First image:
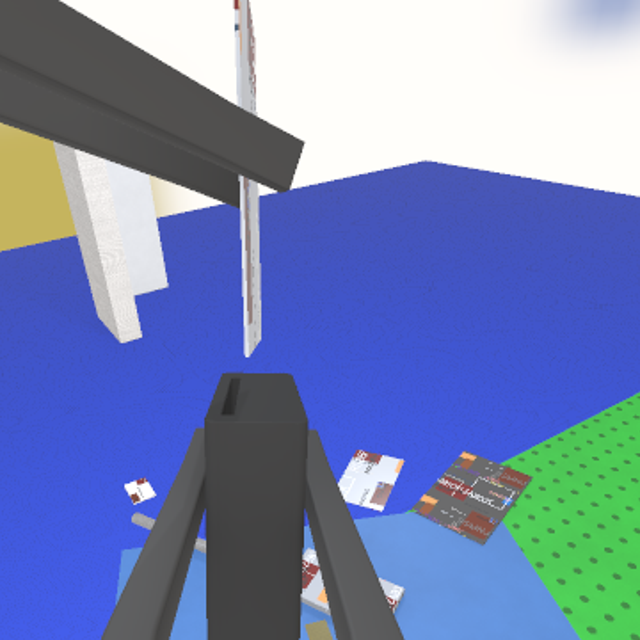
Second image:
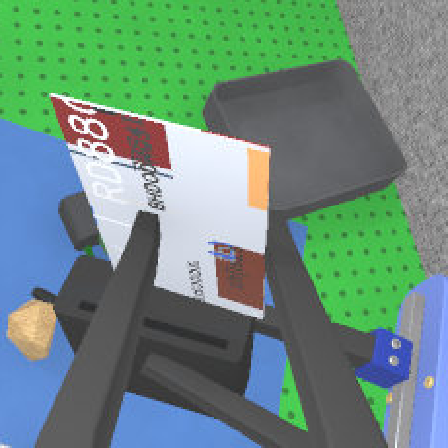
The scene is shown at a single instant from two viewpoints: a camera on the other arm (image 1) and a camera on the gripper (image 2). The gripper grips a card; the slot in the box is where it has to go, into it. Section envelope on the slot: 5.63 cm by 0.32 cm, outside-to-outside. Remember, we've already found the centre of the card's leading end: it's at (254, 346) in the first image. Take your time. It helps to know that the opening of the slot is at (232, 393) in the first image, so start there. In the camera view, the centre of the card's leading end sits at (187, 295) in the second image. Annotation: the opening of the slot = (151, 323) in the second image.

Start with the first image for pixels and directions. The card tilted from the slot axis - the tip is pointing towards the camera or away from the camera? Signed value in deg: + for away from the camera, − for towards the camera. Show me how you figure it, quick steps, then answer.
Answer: If it were straight, the card would be seen about 83° from end-on
It's seen about 85° from end-on
Its back end leans 85 - 83 = 2° away from the camera, so its tip points towards the camera
So: -2
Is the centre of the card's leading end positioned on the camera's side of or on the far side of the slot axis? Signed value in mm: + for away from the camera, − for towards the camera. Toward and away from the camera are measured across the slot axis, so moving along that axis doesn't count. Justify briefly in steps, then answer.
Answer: The first image: tip at (254, 346), slot at (232, 393)
The second image: tip at (187, 295), slot at (151, 323)
Let g be the gap along the axis, d the offset away from the first image's camera, and s the offset to the right in the first image
s ≈ 6.3 mm
In the first image it looks 12.8 mm out along the axis: 0.98 g + 0.2 d = 12.8
In the second image it looks 13.8 mm across the axis (right is positive): -0.87 d + 0.49 s = 13.8
Solving: g = 15.6 mm, d = -12.3 mm
So: -12.3
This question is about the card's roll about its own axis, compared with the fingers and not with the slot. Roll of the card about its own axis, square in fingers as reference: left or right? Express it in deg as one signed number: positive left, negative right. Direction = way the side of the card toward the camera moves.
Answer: +20
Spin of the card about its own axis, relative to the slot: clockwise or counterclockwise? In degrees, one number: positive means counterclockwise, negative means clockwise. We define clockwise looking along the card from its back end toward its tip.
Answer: -3
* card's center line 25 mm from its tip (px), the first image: (252, 252)
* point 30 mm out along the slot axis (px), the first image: (232, 291)
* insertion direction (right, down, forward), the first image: [-0.01, 0.97, 0.26]
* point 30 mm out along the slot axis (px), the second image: (142, 281)
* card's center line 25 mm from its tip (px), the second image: (180, 257)
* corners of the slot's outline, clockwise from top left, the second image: (81, 299), (228, 340), (225, 348), (77, 307)
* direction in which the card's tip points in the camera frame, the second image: [0.05, 0.57, 0.82]
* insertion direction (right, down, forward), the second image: [0.01, 0.59, 0.80]
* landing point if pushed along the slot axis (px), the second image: (189, 316)
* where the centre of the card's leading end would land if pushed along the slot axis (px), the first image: (254, 401)
